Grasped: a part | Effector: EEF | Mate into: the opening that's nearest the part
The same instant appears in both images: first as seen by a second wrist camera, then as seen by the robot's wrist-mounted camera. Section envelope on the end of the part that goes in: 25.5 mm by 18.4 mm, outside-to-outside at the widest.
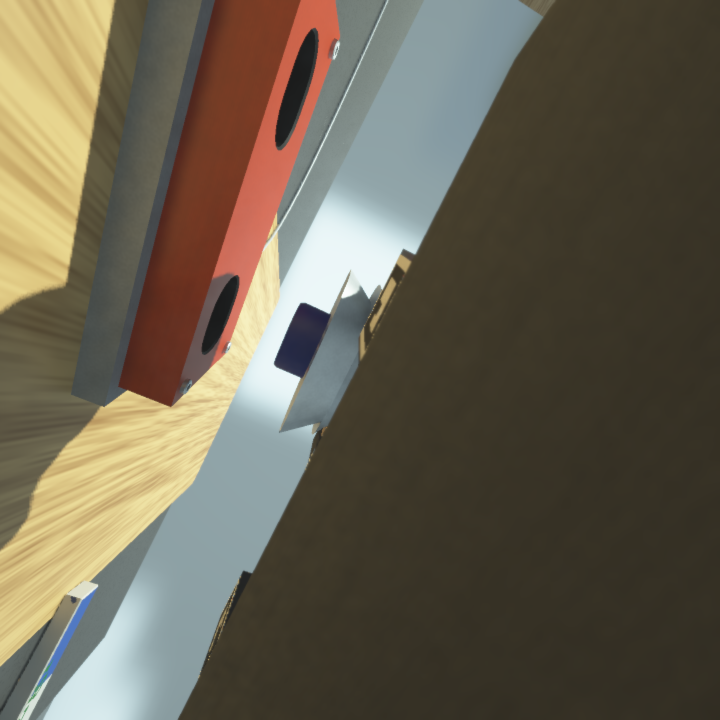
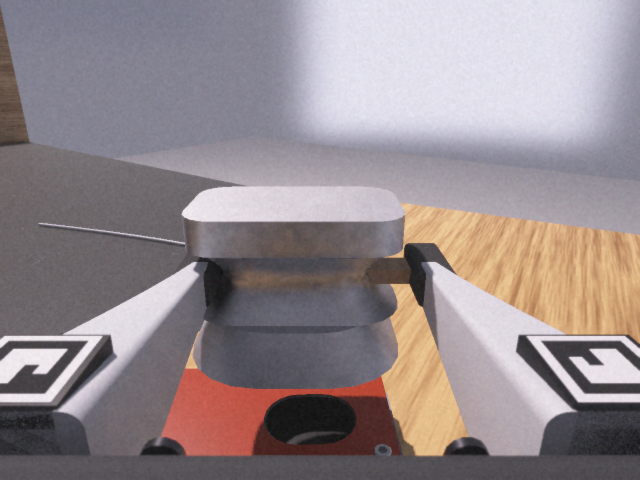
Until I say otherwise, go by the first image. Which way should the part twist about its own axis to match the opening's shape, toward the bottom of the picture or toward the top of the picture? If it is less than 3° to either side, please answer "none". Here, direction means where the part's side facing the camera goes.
none
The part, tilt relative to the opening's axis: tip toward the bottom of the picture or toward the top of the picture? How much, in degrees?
0°
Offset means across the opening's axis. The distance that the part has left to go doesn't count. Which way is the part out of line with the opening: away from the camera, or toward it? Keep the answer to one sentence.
It is out of line toward the camera.
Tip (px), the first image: [287, 333]
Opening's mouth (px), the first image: [221, 315]
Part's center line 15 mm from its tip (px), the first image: [326, 351]
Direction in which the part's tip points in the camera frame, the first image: [-0.90, -0.40, -0.15]
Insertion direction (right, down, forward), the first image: [-0.90, -0.40, -0.15]
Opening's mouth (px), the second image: [310, 417]
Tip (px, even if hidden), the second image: [297, 358]
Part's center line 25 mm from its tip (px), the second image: [296, 286]
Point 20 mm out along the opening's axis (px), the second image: [309, 366]
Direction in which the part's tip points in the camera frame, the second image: [0.00, 0.94, 0.35]
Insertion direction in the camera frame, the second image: [0.00, 0.94, 0.35]
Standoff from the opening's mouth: 23.0 mm
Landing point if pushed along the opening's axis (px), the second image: [298, 418]
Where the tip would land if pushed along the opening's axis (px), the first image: [224, 305]
